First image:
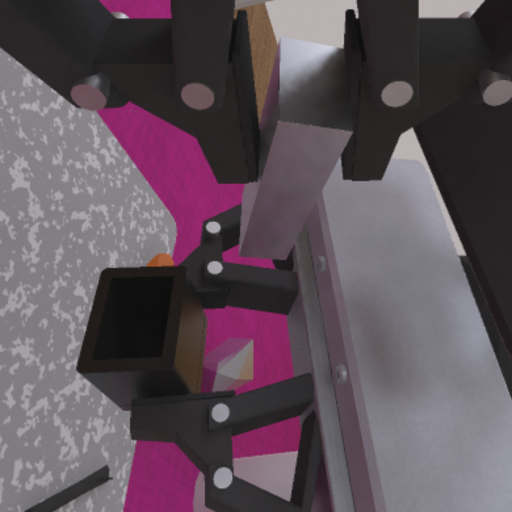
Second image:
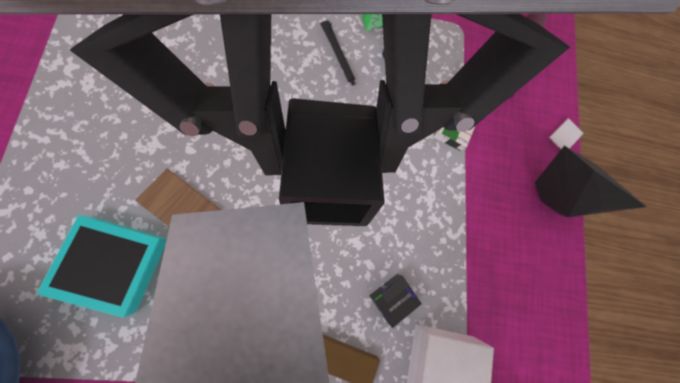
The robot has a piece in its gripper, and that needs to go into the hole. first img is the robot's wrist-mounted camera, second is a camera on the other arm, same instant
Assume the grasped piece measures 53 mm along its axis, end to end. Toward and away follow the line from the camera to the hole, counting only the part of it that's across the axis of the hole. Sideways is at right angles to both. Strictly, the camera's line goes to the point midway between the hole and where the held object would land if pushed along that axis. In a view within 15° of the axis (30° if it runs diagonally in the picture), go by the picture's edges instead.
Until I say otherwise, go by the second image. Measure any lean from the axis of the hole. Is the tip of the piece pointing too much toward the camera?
No
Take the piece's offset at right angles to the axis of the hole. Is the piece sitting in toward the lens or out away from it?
in
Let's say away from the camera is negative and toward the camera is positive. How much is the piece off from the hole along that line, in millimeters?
+32 mm
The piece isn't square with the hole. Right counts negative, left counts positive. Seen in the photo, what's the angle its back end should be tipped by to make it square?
9.0°
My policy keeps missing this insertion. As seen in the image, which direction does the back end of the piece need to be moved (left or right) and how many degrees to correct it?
Left, 9.0 degrees
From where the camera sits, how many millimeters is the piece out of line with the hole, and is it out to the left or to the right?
16 mm, to the left
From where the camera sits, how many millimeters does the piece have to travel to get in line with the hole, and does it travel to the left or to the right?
16 mm, to the right
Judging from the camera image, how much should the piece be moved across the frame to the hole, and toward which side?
16 mm toward the right
